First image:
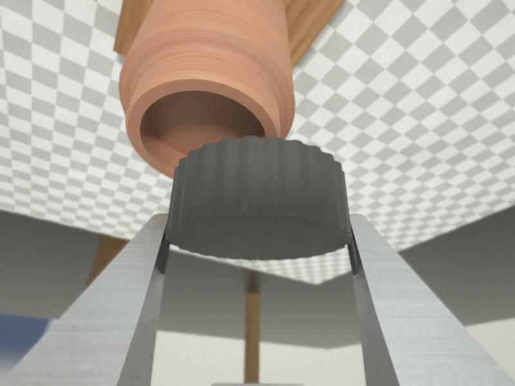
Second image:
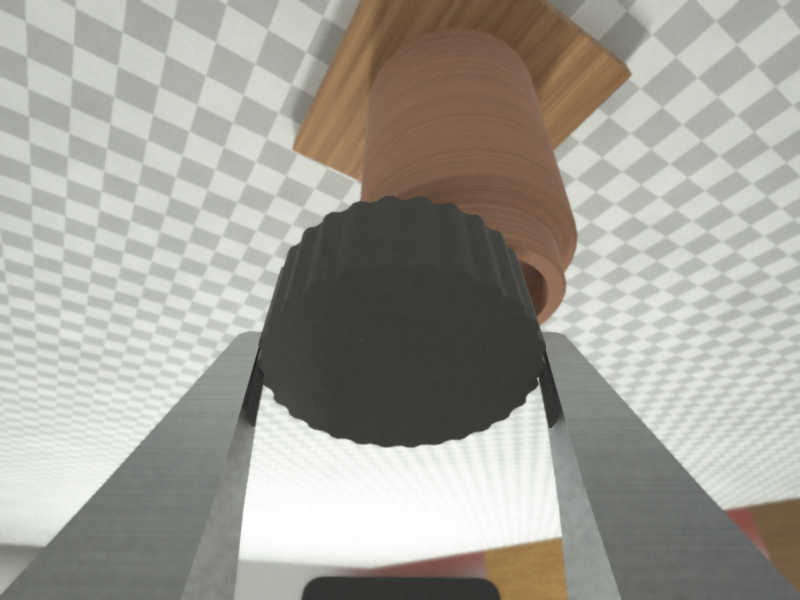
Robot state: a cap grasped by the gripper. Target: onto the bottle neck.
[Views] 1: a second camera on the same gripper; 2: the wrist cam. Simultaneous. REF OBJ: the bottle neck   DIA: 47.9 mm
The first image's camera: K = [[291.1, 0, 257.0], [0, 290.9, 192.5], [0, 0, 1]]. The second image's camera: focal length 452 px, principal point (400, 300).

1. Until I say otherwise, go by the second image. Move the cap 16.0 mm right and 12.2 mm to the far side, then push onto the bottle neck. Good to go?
No. Swing the cap's tail end 12° to the far side, pivoting on its leading end. Then make that move, and slide it straight on.
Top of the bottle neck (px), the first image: (205, 144)
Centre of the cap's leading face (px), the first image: (259, 183)
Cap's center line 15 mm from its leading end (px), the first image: (258, 227)
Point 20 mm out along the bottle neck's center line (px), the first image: (197, 196)
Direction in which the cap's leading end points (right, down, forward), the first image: [0.01, -0.92, 0.40]
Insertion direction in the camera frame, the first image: [0.00, -0.81, 0.58]
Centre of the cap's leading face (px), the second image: (401, 303)
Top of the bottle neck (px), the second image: (468, 304)
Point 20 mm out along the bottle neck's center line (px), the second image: (476, 376)
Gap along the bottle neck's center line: 7.3 mm
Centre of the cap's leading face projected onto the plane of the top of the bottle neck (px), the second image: (401, 277)
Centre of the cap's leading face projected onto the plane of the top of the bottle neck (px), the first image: (259, 166)

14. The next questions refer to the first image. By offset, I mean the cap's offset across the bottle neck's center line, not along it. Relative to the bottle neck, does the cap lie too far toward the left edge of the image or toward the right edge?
It lies too far toward the right edge.

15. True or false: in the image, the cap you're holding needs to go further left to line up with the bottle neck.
True
